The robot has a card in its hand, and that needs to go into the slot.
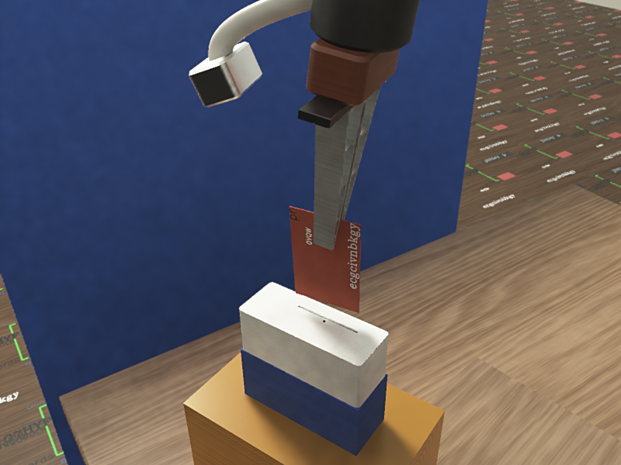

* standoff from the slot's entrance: 10.7 mm
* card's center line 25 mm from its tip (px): (326, 279)
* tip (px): (326, 302)
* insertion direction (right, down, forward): [0.01, 0.84, 0.54]

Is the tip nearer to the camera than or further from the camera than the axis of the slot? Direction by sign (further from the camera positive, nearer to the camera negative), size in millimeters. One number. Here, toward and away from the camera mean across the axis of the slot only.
6.2
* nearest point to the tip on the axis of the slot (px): (327, 307)
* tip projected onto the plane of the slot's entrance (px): (326, 313)

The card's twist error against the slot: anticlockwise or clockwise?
The twist error is anticlockwise.
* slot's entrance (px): (327, 318)
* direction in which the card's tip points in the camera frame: [0.04, 0.77, 0.63]
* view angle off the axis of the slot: 49.4°
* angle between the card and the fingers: 8.7°

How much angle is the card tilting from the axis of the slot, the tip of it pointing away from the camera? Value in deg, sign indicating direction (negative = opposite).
6.6

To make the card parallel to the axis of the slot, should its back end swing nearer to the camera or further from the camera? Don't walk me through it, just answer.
further
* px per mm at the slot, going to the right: 1.3
